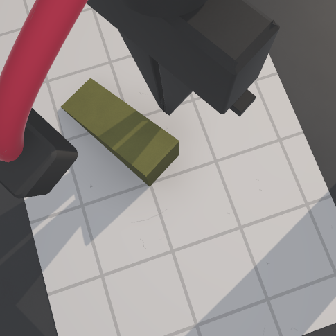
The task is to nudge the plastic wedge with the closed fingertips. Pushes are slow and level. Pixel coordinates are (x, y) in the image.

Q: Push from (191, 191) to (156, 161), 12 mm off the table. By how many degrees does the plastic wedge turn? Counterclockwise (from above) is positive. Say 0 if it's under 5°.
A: 0
